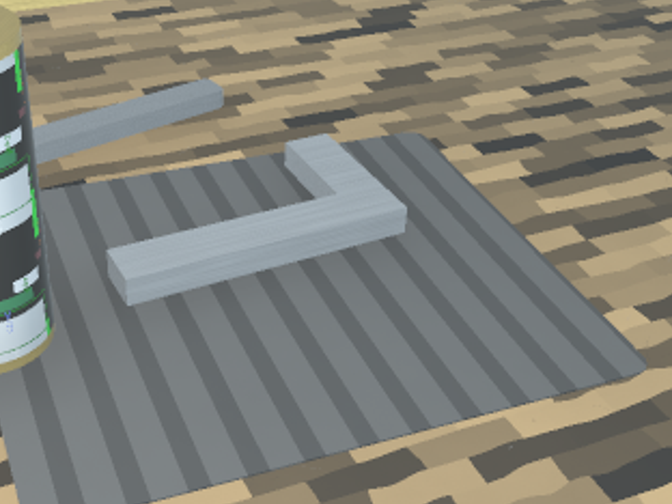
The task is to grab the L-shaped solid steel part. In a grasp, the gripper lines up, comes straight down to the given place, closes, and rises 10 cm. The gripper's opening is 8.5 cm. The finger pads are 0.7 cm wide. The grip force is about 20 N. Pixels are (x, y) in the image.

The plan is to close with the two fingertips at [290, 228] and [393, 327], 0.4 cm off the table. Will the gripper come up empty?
Yes
